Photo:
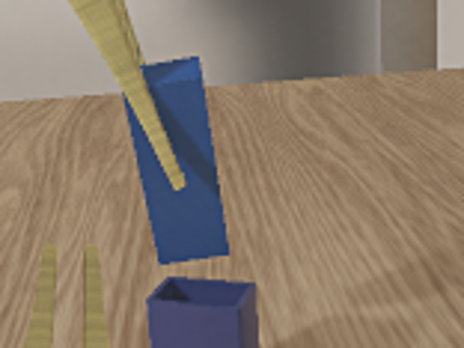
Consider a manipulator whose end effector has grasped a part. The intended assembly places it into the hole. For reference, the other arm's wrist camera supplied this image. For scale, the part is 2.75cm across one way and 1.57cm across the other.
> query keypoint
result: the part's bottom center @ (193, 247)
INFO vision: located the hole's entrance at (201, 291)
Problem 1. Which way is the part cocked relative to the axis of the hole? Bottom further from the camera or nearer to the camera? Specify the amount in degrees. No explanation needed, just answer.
18.9° further

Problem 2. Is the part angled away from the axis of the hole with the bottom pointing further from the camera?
yes

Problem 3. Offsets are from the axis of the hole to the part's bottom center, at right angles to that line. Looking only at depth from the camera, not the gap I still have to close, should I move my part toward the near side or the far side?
Toward the near side.

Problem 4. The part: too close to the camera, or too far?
Too far

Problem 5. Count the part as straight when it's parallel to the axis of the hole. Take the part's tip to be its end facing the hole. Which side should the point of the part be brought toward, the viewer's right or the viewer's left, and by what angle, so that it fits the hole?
The viewer's left, 5.0°

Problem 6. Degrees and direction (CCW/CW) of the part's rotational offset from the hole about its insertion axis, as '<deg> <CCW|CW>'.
20.7 CCW

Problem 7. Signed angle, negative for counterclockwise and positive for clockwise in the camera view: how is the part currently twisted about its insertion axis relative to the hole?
-20.7°
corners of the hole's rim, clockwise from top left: (171, 278), (249, 284), (235, 306), (152, 299)
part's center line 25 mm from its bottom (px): (183, 196)
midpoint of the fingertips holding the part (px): (180, 176)
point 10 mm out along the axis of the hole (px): (200, 266)
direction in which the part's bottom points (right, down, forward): [0.17, 0.82, 0.54]
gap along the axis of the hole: 0.010 m
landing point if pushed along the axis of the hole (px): (194, 271)
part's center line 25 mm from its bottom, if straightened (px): (188, 186)
